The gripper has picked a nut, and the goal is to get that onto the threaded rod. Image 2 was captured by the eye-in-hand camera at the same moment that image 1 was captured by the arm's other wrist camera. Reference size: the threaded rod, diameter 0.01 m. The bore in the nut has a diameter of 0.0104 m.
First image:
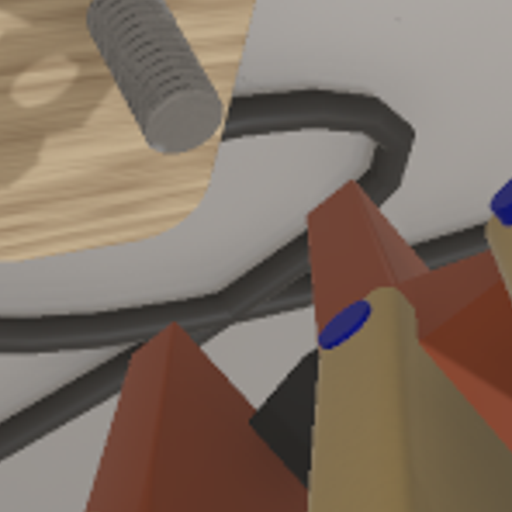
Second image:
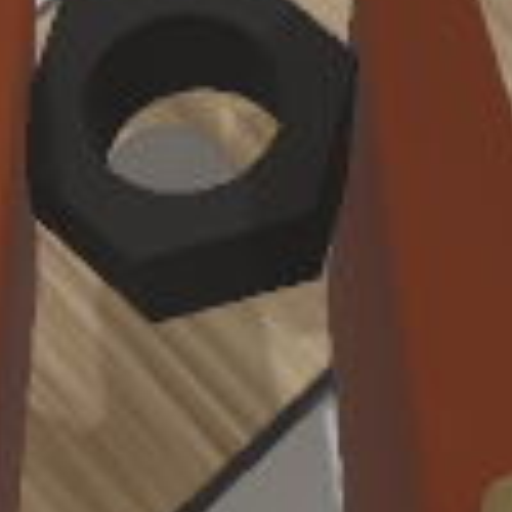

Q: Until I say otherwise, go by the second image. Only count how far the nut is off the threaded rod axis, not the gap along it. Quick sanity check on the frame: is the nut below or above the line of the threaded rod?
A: Below
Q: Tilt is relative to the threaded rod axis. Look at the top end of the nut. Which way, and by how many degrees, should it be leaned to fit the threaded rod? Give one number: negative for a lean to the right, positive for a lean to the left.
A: -9°
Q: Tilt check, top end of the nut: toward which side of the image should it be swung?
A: Right
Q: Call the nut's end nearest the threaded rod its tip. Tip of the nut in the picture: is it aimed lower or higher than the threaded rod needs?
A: lower
